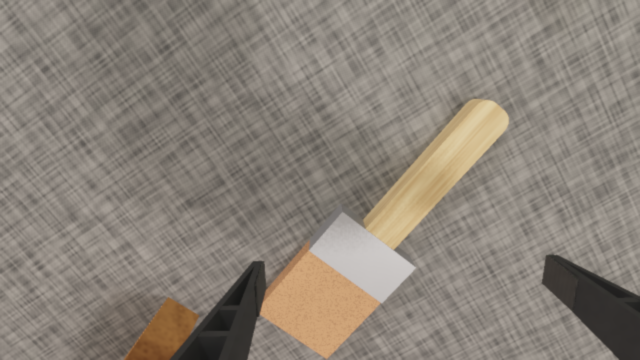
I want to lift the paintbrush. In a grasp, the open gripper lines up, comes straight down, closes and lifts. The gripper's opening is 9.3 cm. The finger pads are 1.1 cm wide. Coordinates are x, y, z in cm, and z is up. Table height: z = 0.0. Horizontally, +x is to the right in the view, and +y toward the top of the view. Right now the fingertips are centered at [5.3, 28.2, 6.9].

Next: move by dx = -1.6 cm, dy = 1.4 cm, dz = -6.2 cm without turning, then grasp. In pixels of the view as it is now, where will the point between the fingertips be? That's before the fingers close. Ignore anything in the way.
[345, 181]

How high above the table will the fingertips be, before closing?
0.7 cm

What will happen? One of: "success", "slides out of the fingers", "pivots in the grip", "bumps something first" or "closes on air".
bumps something first

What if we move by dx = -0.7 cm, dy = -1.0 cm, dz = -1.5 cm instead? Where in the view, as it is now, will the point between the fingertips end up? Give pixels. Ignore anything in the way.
[375, 275]

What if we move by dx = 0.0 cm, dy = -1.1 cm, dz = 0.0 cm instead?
[402, 301]

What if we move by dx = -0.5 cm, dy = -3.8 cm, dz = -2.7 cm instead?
[373, 320]
